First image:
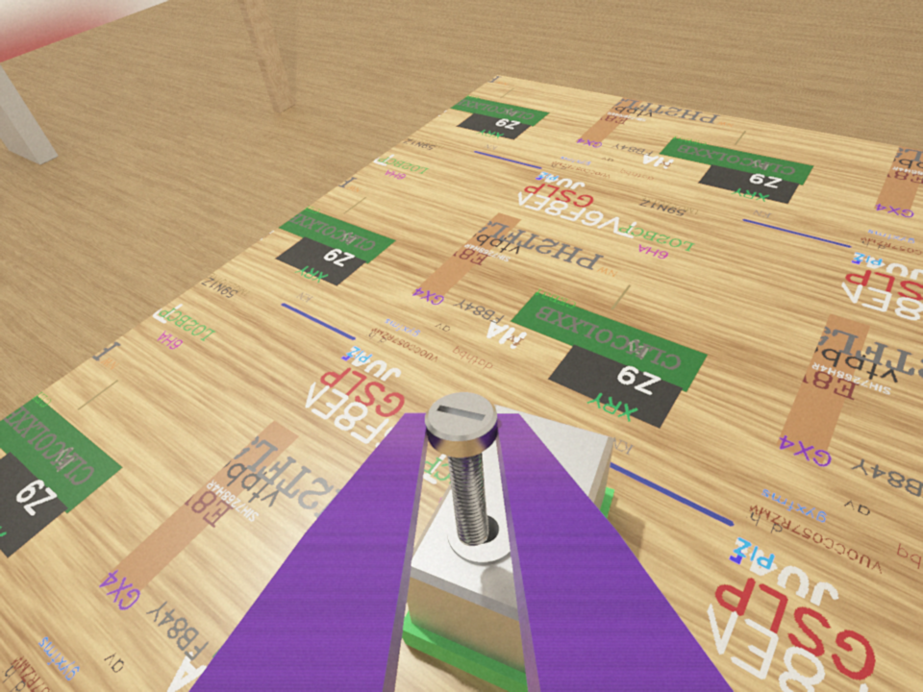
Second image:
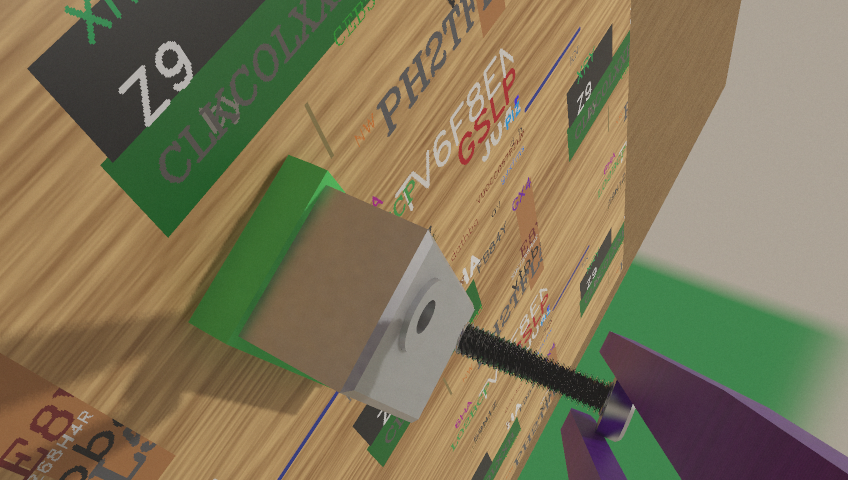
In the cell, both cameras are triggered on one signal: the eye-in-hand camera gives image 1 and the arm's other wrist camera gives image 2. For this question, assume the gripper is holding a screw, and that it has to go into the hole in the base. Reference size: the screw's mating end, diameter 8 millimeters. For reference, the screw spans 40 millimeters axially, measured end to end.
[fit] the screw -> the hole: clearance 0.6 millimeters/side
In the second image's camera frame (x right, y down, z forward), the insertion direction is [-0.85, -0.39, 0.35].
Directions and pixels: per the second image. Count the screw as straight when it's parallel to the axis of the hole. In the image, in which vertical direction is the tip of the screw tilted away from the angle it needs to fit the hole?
Down
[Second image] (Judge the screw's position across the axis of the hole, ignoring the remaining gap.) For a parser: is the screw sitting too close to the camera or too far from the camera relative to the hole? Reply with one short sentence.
It is too close to the camera.
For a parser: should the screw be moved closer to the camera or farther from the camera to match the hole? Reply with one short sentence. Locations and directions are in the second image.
It should be moved farther from the camera.
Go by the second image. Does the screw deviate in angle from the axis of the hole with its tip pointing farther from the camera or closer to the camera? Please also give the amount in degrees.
4 degrees closer
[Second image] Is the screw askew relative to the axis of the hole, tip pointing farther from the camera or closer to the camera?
Closer
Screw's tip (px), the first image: (472, 533)
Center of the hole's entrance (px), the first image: (482, 528)
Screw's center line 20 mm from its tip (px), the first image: (467, 477)
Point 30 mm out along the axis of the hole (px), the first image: (479, 457)
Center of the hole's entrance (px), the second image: (426, 316)
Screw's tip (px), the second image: (461, 337)
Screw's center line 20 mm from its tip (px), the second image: (544, 372)
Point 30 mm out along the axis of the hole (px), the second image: (537, 371)
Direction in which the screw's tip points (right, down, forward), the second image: [-0.90, -0.35, 0.27]
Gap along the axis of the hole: 13 mm
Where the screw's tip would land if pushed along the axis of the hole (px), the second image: (413, 313)
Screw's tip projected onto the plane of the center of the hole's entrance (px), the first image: (474, 561)
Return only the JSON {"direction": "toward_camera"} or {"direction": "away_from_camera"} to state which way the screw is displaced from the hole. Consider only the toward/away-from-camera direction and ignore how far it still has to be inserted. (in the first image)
{"direction": "toward_camera"}
